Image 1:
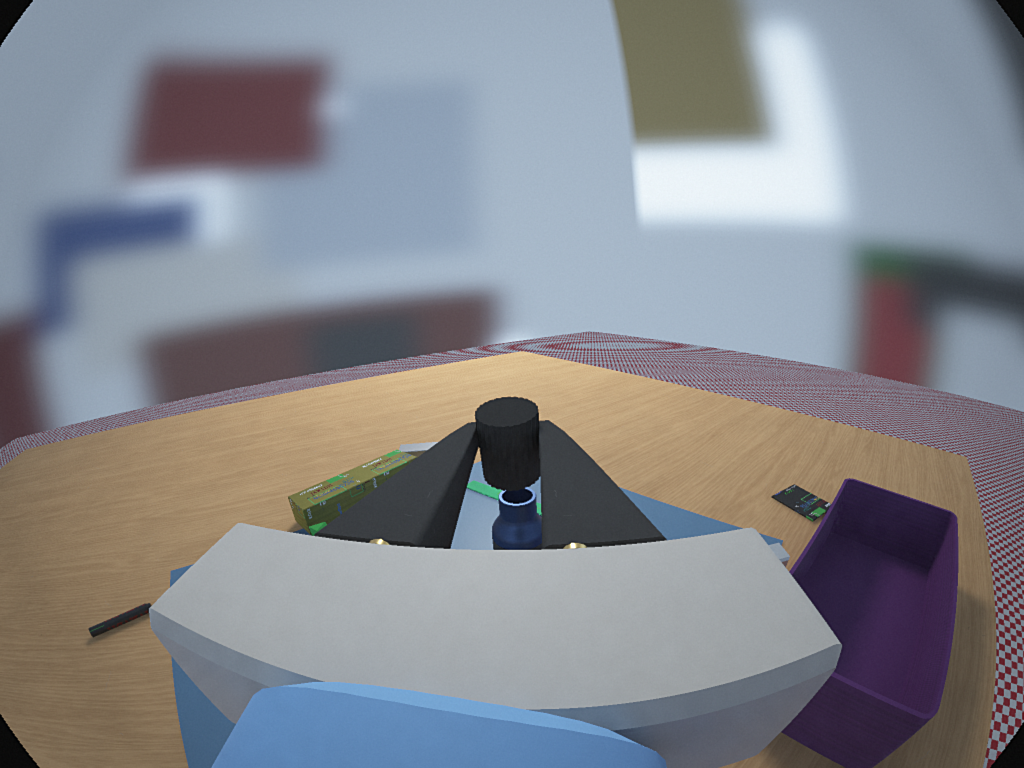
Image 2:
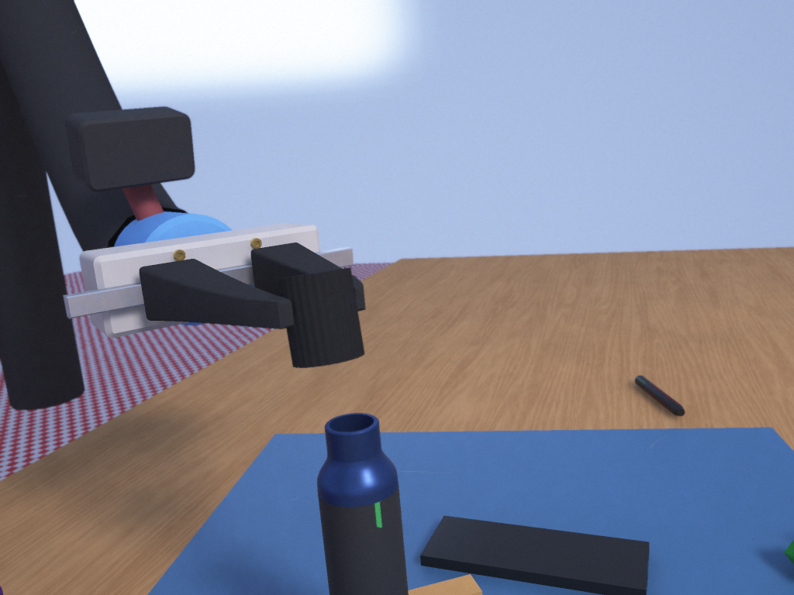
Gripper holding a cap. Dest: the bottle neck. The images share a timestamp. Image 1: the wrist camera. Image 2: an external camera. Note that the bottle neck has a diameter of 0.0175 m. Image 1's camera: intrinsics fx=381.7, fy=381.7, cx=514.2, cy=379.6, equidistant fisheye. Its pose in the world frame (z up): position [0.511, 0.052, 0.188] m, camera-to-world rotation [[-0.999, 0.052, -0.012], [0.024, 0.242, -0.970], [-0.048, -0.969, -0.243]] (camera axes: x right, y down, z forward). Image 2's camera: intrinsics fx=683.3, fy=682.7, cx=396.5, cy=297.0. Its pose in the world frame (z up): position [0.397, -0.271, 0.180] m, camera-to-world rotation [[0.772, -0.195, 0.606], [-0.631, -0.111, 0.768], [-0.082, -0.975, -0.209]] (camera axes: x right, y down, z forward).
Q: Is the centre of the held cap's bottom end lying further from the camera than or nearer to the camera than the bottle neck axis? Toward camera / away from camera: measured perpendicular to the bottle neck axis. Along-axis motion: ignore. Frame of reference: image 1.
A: nearer

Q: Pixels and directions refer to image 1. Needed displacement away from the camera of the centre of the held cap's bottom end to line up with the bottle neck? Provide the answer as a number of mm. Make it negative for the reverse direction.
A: 11.9

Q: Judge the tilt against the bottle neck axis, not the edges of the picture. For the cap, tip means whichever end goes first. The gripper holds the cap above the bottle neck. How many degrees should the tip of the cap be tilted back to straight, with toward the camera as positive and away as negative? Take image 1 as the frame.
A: +9°

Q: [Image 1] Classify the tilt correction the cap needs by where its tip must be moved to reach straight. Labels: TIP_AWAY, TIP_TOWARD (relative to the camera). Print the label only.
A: TIP_TOWARD

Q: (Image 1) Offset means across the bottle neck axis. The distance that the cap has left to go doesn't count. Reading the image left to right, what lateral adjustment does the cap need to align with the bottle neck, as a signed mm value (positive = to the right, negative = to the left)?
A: +1.5 mm

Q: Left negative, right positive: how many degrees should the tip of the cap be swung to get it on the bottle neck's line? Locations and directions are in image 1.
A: -2°

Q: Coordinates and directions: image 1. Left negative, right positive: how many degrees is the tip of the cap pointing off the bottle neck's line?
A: 2°
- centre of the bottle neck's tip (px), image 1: (517, 495)
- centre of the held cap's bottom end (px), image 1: (512, 472)
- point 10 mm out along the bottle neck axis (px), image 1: (516, 476)
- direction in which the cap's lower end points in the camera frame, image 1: [0.07, 0.92, 0.40]
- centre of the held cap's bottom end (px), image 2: (328, 359)
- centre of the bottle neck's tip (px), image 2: (351, 422)
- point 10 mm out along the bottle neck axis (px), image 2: (348, 393)
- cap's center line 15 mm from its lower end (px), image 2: (321, 314)
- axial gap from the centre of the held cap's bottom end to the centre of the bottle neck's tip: 18.5 mm
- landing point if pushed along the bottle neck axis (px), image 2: (334, 412)
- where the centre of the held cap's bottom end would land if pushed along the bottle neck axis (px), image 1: (514, 509)

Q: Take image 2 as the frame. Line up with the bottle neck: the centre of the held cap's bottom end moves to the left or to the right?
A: right

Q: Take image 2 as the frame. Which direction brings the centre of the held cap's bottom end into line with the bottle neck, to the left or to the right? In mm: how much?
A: 5.1 mm right
